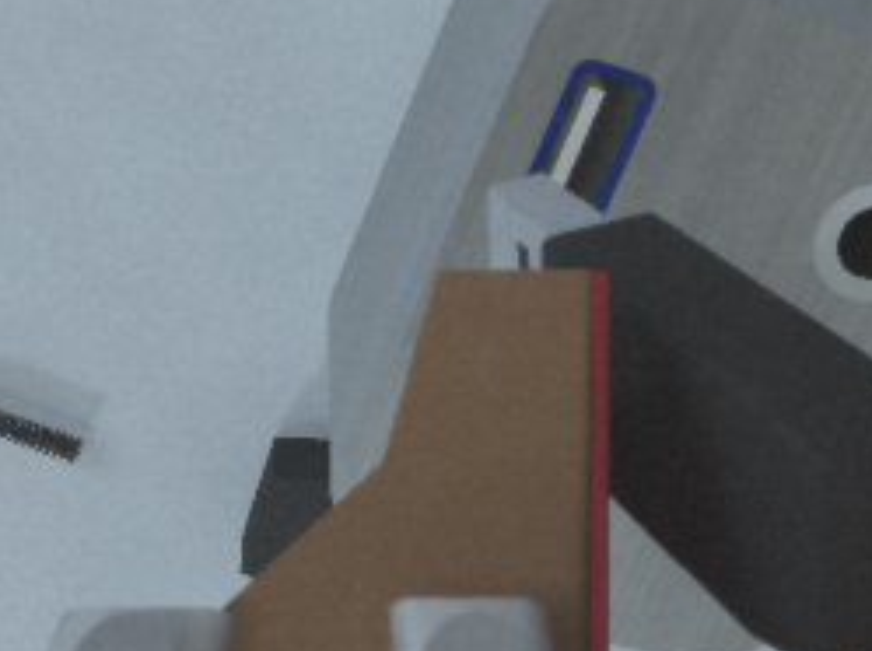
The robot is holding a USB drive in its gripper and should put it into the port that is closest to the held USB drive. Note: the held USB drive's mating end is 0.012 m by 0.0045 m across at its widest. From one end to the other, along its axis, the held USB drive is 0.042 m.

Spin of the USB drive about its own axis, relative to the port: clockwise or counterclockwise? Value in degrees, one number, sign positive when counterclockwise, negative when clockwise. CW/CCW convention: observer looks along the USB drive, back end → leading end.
23

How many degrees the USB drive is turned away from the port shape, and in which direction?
23° counterclockwise

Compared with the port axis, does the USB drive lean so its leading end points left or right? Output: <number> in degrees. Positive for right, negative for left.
-20

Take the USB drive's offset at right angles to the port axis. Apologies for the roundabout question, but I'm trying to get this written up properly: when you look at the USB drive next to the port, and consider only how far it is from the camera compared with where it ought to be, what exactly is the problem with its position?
It's too close to the camera

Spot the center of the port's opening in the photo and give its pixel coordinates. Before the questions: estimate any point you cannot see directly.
(586, 148)

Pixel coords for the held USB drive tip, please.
(518, 257)

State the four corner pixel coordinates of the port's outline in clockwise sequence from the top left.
(586, 70), (645, 89), (585, 224), (527, 206)

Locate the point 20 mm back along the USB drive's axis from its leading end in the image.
(661, 373)

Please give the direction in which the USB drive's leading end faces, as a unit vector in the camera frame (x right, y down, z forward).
[-0.48, -0.20, 0.86]

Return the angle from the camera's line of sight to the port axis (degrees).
25

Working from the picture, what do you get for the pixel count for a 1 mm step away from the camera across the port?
11.1

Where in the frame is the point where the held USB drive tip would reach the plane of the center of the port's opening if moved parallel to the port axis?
(490, 142)

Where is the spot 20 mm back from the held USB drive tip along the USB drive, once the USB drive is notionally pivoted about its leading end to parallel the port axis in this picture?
(556, 412)

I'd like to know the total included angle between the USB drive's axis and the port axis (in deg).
20
